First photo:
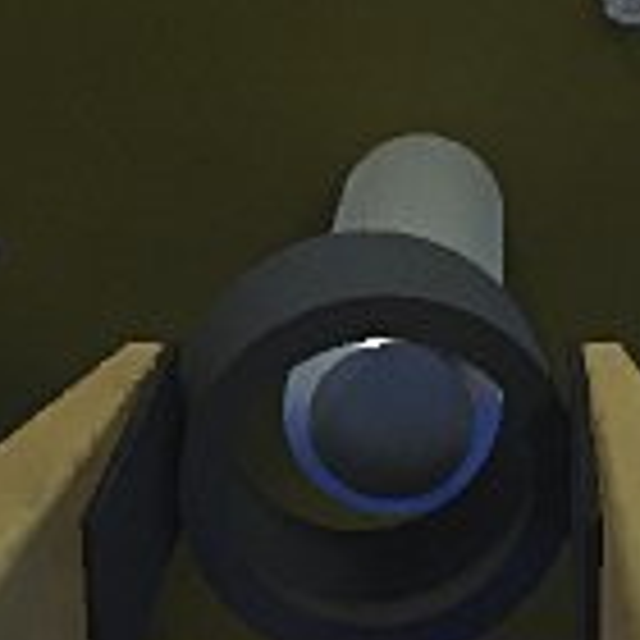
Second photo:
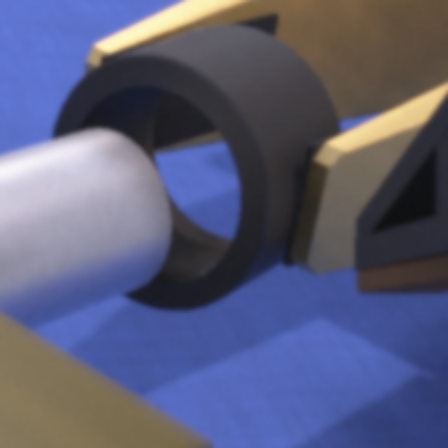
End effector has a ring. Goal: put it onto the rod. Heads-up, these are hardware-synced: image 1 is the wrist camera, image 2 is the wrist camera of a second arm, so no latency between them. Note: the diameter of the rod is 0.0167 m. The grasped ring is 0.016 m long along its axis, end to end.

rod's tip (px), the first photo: (391, 422)
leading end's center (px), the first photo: (364, 402)
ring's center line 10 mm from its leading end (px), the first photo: (375, 453)
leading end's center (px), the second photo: (151, 187)
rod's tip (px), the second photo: (122, 206)
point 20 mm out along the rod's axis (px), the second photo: (244, 164)
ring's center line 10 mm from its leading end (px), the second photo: (204, 162)
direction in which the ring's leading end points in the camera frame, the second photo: [-0.64, 0.36, -0.67]
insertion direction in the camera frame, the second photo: [-0.74, 0.31, -0.59]
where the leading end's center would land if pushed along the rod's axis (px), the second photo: (138, 191)
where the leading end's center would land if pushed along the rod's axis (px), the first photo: (366, 392)

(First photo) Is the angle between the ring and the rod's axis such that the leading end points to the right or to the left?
left

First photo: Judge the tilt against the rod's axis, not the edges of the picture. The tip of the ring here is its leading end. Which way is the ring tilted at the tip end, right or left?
Left

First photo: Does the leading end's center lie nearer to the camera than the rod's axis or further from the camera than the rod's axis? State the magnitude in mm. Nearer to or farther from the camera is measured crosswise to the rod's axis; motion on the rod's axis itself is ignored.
nearer, 2.0 mm

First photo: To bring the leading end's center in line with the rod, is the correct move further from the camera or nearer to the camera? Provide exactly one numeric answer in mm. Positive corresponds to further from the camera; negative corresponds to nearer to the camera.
2.0

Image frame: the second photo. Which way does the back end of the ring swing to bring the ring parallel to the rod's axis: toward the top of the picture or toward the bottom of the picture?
down

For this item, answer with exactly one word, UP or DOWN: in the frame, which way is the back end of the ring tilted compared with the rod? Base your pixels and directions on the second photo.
UP

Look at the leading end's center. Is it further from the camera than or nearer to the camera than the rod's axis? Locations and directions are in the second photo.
nearer

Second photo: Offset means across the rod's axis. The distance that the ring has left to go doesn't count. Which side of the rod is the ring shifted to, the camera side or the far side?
The camera side, 2.9 mm.
